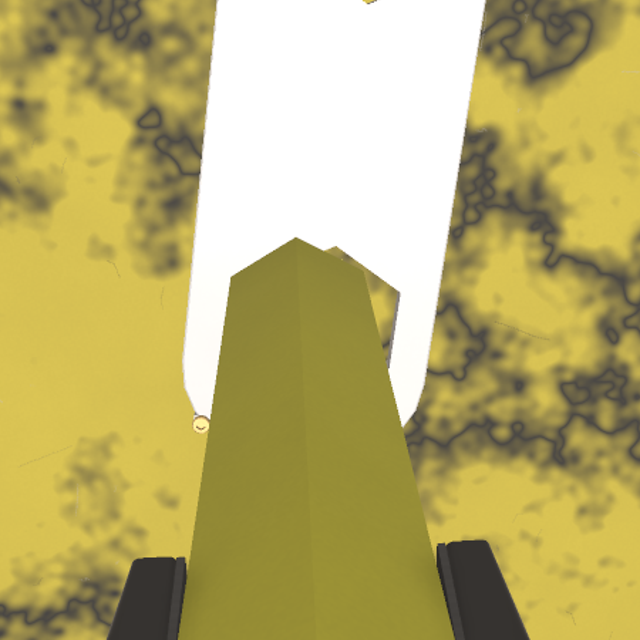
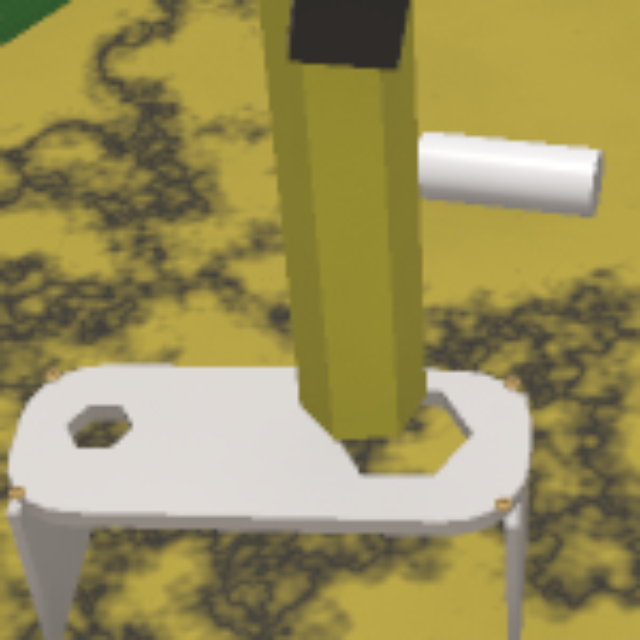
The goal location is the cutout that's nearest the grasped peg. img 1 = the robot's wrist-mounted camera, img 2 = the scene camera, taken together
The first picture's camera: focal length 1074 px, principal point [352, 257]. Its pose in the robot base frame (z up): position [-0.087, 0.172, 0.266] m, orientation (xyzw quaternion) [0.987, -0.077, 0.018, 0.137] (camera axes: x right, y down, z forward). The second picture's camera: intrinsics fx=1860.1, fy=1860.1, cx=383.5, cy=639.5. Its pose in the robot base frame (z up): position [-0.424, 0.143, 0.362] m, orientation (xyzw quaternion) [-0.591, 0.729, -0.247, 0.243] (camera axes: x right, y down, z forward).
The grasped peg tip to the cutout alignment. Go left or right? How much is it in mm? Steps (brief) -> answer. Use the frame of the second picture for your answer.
Tip at [363, 401], cutout at [402, 432]
Gap along the axis ≈ 16.5 mm
Pushed straight in, it lands at [368, 451]
Its miss has a component of 35.9 px left
Scale that way ≈ 4.08 px/mm
Offset = 35.9 / 4.08 = 8.8 mm
Answer: 8.8 mm right

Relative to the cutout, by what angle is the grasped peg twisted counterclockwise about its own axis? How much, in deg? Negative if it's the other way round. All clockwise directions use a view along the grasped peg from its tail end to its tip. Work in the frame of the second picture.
9

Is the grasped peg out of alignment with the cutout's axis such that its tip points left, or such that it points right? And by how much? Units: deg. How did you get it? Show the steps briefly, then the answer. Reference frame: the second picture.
Tip at [363, 401]
50 mm back along its center line: [351, 228]
If it were straight, that would be at [347, 229]
The difference has a component of 4.3 px right
At about 4.61 px/mm, that's 4.3 / 4.61 = 0.9 mm
Its tail end leans asin(0.9 / 50) = 1° that way, so its tip points left
Answer: 1° left

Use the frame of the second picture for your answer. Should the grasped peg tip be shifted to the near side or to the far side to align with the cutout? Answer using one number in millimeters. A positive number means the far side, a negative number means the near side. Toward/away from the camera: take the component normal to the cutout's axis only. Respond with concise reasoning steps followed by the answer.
The second picture: tip at [363, 401], cutout at [402, 432]
The first picture: tip at [298, 309], cutout at [325, 323]
Let g be the gap along the axis, d the offset away from the second picture's camera, and s the offset to the right in the second picture
s ≈ -8.8 mm
In the second picture it looks 8.1 mm out along the axis: 0.73 g + 0.68 d + 0.01 s = 8.1
In the first picture it looks -5.0 mm across the axis (right is positive): 1.0 d - 0.07 s = -5.0
Solving: g = 16.4 mm, d = -5.6 mm
Answer: 5.6
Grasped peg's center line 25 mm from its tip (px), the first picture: [301, 357]
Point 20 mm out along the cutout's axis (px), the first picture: [329, 356]
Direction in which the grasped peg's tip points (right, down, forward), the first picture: [-0.06, -0.29, 0.96]
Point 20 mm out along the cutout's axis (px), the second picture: [397, 370]
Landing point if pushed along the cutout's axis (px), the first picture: [298, 285]
